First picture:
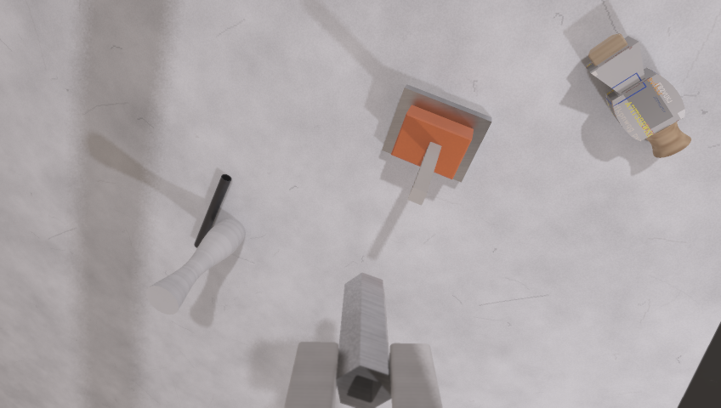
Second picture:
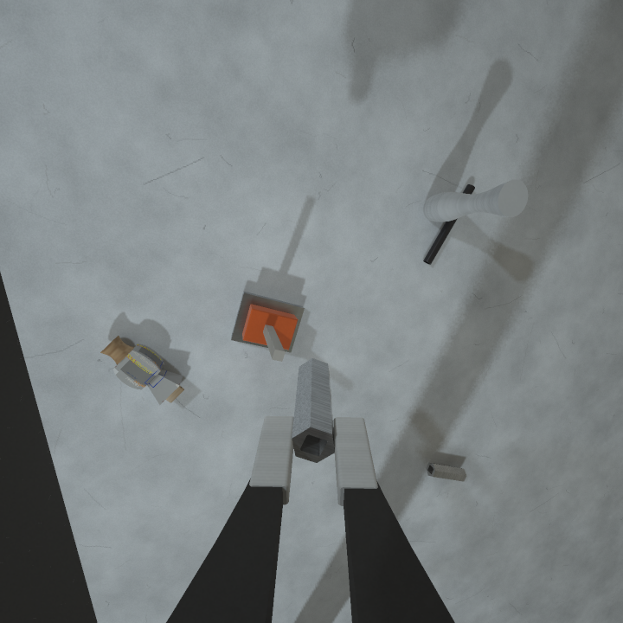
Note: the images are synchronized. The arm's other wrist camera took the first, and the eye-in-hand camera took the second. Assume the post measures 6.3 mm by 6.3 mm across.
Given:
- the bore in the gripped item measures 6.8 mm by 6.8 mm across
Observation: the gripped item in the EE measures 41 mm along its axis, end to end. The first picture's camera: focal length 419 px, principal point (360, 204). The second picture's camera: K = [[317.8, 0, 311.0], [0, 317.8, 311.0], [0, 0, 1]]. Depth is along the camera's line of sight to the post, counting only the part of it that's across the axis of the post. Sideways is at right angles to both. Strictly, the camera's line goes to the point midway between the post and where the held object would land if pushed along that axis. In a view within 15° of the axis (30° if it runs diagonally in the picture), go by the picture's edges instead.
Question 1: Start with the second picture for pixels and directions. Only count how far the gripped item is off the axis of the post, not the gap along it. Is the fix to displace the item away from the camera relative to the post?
Yes

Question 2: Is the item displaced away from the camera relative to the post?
No

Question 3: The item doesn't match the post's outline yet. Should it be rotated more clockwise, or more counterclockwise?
It should be rotated more counterclockwise.

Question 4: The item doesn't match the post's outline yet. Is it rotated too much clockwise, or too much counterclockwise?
It's rotated too much clockwise.

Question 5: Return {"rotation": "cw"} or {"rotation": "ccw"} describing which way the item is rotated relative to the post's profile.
{"rotation": "cw"}

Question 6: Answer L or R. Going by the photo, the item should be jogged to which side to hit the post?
L

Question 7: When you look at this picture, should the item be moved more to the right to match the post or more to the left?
left

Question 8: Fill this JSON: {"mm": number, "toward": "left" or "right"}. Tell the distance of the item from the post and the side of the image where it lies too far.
{"mm": 12.1, "toward": "right"}

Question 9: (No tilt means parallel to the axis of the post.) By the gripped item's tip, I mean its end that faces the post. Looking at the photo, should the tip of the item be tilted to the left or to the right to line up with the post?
To the left.
